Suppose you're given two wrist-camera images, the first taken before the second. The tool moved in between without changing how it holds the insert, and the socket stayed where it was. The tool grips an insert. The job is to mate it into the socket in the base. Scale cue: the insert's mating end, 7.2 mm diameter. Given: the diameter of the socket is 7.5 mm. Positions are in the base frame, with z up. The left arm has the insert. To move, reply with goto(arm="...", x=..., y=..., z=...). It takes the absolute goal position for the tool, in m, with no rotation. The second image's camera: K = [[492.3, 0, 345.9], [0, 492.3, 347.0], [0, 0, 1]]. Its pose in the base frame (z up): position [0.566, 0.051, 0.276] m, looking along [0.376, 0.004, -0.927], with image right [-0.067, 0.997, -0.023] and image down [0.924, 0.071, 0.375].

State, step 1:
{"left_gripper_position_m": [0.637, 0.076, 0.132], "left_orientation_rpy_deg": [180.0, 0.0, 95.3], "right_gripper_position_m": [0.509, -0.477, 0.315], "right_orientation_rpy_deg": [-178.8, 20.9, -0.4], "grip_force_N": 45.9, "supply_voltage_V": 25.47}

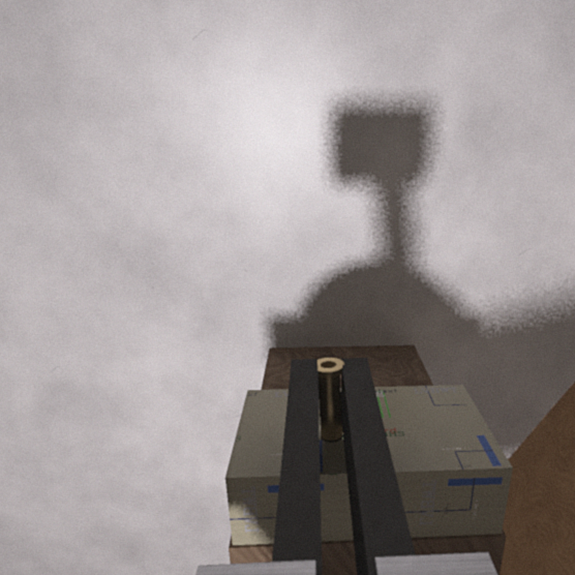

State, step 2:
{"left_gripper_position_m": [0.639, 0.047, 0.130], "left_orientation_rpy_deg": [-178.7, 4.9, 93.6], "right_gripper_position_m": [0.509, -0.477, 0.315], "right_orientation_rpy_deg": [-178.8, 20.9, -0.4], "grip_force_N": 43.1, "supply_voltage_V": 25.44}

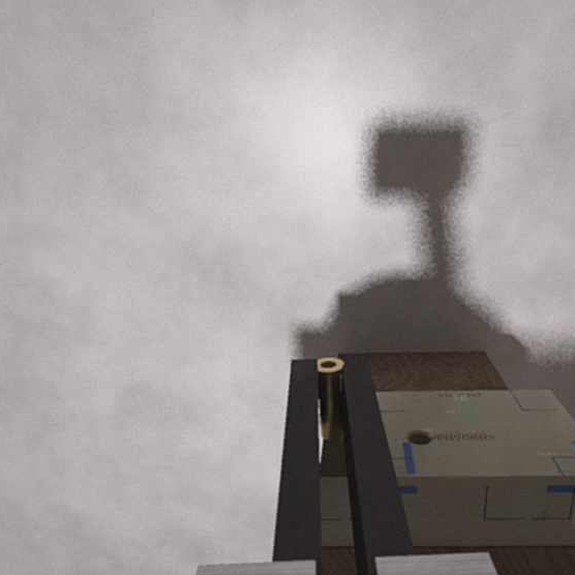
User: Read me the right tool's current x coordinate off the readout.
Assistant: 0.509
